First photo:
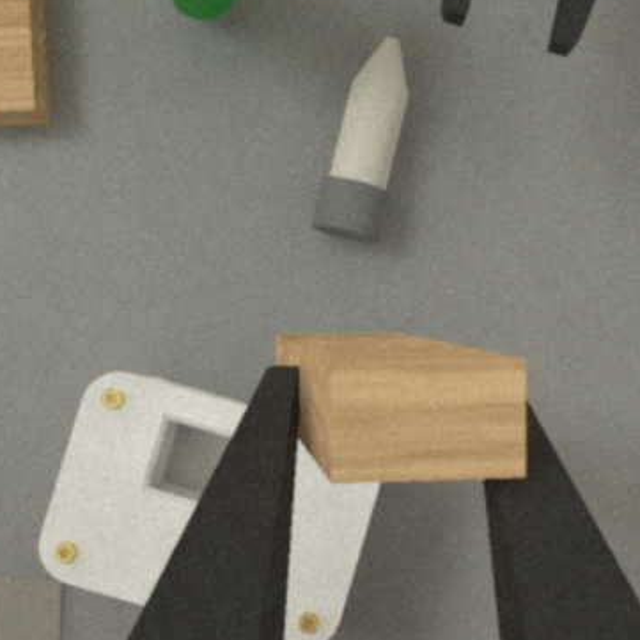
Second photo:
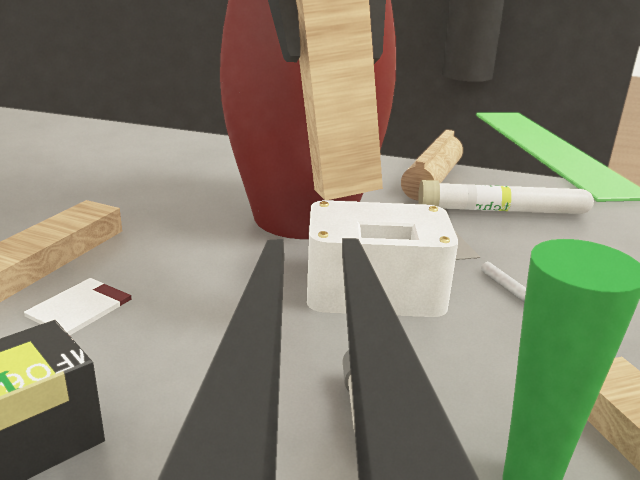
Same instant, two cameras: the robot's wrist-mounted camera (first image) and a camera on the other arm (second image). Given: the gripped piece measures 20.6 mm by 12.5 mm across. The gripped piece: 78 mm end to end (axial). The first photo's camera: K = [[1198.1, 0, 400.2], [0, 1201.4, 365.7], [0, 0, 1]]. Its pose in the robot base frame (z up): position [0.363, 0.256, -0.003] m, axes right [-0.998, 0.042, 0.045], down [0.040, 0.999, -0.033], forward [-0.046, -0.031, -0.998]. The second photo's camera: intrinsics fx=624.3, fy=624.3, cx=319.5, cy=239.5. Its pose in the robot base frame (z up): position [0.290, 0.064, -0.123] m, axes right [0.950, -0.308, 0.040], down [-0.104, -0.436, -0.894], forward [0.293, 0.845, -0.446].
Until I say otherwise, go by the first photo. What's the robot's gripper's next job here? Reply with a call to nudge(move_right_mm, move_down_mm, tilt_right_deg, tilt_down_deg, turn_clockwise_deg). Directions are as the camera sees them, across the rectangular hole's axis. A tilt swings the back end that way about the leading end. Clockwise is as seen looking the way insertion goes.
nudge(-23.8, 17.6, -7, -5, 17)
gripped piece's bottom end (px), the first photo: (338, 371)
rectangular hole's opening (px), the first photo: (212, 469)
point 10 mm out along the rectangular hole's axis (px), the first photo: (205, 472)
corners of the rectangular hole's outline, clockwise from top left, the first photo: (167, 419), (277, 451), (256, 519), (147, 487)
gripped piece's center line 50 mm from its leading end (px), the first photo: (386, 397)
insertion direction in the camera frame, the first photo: [-0.04, 0.03, 1.00]
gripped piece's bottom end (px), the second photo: (348, 189)
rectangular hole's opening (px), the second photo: (387, 230)
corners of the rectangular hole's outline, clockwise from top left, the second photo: (360, 222), (412, 224), (416, 238), (361, 236)
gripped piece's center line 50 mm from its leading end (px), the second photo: (333, 38)
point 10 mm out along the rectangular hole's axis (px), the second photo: (389, 207)
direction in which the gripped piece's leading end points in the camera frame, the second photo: [0.11, 0.91, 0.39]
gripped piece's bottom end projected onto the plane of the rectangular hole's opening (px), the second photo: (343, 256)
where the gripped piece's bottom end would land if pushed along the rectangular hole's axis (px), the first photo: (339, 375)
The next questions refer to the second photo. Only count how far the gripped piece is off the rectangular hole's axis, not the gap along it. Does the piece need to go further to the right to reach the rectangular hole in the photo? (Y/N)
Y
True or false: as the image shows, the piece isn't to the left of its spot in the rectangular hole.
False
